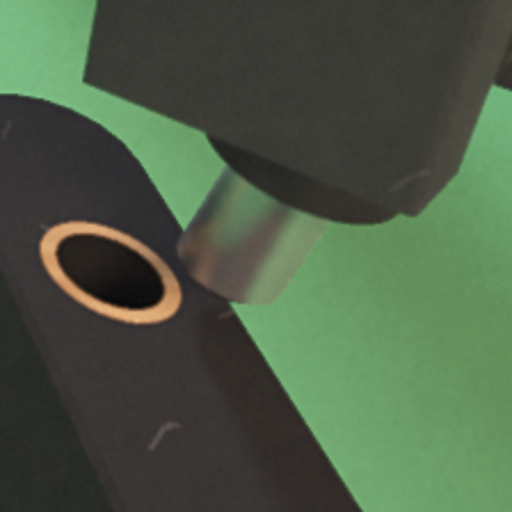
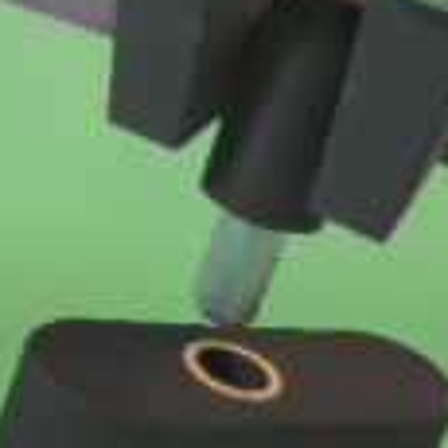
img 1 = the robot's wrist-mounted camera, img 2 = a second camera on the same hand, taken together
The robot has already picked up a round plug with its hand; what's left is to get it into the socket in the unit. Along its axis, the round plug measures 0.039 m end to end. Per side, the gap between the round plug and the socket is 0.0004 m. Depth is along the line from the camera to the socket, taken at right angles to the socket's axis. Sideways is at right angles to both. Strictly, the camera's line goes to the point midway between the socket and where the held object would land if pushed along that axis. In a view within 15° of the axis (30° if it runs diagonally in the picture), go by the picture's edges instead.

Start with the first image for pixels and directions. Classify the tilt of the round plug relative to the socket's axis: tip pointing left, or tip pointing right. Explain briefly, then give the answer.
Tip at (222, 276)
10 mm back along its center line: (277, 192)
If it were straight, that would be at (274, 190)
The difference has a component of 3.9 px right
At about 14.2 px/mm, that's 3.9 / 14.2 = 0.3 mm
Its back end leans asin(0.3 / 10) = 2° that way, so its tip points left
=> left
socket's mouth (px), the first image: (109, 270)
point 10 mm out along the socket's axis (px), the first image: (155, 185)
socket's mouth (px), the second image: (233, 369)
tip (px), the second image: (219, 314)
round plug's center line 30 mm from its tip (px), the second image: (306, 68)
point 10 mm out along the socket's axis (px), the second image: (265, 289)
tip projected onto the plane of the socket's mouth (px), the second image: (213, 329)
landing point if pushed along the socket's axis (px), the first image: (212, 293)
